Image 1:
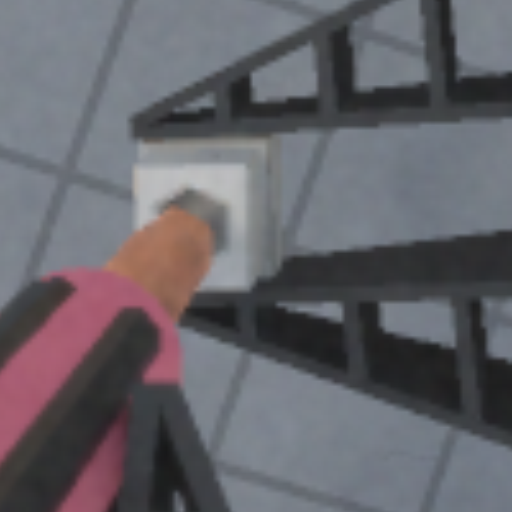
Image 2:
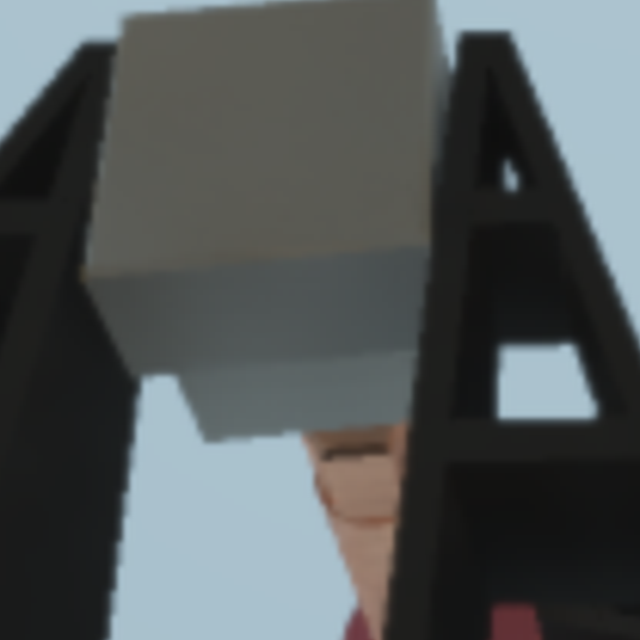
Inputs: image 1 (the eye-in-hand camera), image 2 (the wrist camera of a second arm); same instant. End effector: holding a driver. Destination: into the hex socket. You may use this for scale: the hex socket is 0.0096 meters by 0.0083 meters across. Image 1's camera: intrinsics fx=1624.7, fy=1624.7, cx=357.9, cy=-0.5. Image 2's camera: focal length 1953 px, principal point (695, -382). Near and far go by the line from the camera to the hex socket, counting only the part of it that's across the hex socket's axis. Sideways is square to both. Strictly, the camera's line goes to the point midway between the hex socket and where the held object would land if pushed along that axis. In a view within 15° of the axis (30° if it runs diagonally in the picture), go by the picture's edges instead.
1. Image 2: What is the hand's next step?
It's lined up and straight, so guide it straight in.
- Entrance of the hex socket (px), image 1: (191, 228)
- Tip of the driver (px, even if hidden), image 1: (177, 245)
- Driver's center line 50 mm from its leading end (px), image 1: (75, 377)
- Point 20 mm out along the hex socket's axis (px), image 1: (161, 267)
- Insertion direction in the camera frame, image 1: [0.06, -0.07, 1.00]
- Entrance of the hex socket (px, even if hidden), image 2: (335, 328)
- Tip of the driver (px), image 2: (355, 395)
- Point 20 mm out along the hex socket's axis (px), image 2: (380, 464)
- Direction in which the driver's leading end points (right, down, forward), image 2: [-0.03, -0.73, -0.68]
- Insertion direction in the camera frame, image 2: [-0.03, -0.73, -0.68]
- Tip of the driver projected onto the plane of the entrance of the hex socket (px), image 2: (333, 328)
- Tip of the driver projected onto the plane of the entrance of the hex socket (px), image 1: (191, 227)
